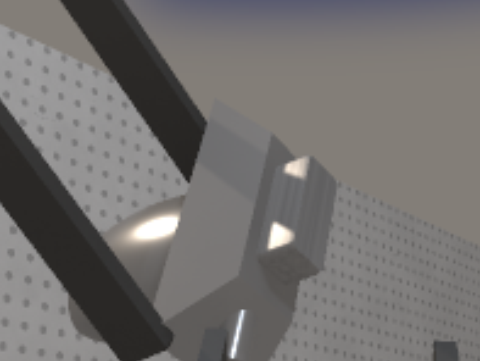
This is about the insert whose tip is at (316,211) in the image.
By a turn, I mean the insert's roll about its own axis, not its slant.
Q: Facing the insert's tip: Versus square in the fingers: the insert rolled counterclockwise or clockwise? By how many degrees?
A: Counterclockwise, 23°
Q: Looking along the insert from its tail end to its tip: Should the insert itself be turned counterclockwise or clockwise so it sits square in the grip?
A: Counterclockwise
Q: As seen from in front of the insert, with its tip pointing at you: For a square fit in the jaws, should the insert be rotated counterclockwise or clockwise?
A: Clockwise
